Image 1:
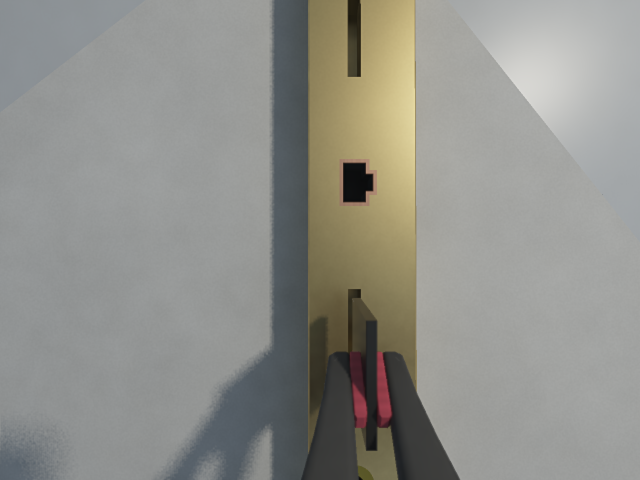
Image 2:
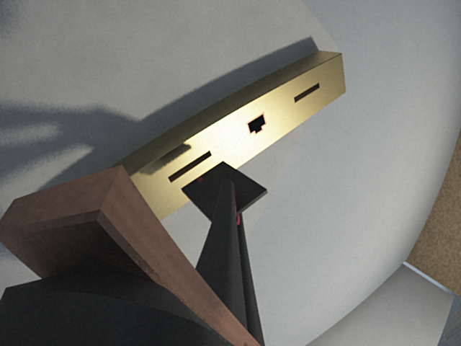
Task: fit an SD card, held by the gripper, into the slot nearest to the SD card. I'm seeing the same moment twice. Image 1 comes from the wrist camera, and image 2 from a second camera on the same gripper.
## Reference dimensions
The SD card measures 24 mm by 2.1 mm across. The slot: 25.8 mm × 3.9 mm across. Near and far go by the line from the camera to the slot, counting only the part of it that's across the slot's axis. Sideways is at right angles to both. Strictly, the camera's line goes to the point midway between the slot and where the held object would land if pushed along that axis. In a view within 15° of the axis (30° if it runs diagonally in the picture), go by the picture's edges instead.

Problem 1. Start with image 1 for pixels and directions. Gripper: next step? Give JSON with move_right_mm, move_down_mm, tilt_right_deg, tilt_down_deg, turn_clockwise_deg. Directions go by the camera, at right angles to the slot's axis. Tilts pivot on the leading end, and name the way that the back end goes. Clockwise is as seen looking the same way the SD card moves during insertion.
{"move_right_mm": 0.6, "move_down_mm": 0.0, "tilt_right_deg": 0, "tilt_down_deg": 0, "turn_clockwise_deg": 0}

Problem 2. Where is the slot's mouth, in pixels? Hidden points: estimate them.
(354, 332)

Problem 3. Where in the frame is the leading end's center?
(356, 343)

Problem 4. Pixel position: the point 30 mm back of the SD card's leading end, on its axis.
(370, 382)

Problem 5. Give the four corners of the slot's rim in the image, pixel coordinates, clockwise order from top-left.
(347, 289), (361, 289), (361, 377), (348, 377)

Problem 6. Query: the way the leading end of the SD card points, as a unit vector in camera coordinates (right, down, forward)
[0.00, 0.01, 1.00]

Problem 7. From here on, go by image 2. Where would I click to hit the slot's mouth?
(190, 166)

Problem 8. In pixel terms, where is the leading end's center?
(202, 175)

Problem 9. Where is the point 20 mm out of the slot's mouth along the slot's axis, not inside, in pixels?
(210, 182)

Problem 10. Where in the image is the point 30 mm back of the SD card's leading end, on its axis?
(240, 206)

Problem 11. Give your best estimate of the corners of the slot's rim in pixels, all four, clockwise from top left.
(167, 177), (209, 149), (212, 155), (170, 183)

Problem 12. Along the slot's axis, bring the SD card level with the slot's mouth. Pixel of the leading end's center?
(190, 165)

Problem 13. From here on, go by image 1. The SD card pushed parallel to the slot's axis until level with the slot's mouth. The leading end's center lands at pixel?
(352, 333)
